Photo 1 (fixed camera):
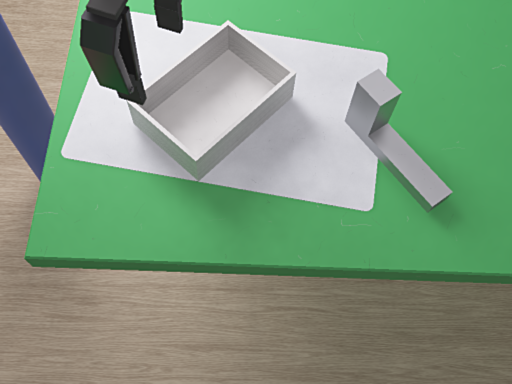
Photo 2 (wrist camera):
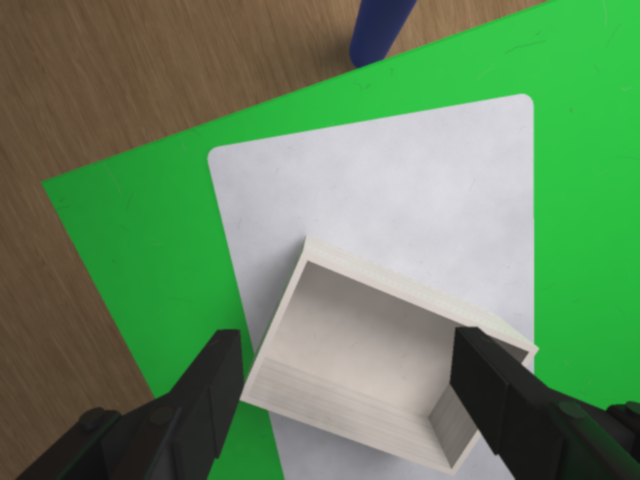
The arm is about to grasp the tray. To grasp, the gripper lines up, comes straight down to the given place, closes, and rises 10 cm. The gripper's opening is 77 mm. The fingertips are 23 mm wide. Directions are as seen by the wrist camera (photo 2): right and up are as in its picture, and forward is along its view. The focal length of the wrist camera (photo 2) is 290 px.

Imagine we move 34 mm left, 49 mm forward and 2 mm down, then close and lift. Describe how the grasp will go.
The fingers miss it, and close on air.
